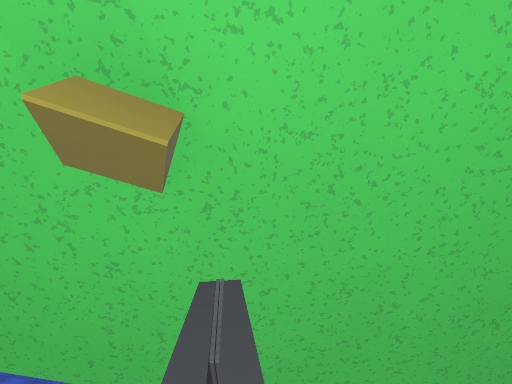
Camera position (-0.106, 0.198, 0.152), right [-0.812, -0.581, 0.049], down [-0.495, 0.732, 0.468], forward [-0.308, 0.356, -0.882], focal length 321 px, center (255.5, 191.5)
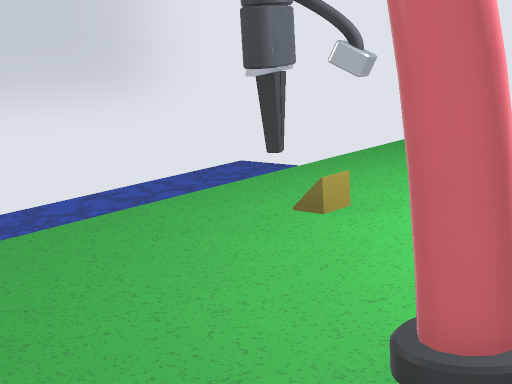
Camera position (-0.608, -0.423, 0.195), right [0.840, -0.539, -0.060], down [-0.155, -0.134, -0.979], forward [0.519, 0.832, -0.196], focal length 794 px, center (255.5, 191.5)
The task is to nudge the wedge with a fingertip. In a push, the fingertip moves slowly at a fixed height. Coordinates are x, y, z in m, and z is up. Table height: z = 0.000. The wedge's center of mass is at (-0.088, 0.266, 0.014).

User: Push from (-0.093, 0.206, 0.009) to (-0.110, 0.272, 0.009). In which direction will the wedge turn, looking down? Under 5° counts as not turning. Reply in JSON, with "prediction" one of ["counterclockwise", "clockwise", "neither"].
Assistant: {"prediction": "clockwise"}
